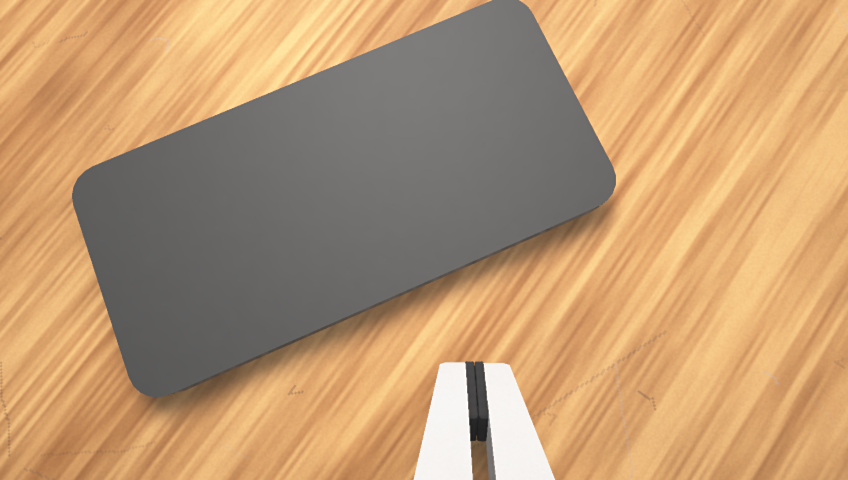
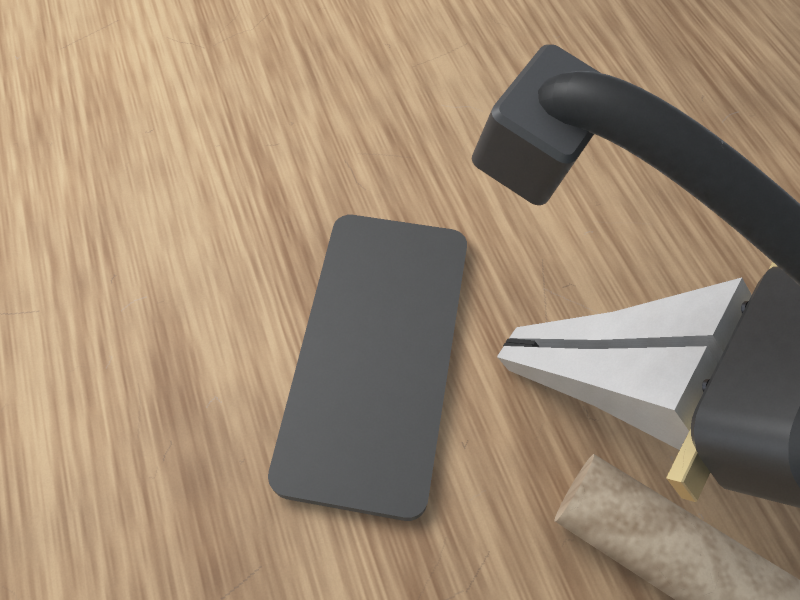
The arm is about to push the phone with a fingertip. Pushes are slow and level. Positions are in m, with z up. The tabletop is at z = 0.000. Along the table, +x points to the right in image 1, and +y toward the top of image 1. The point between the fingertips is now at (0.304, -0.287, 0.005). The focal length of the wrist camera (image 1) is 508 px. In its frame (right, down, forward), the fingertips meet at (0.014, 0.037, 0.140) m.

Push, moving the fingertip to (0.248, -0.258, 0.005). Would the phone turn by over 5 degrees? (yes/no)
yes

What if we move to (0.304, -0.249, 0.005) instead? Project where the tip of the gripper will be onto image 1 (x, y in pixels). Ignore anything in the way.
(471, 239)
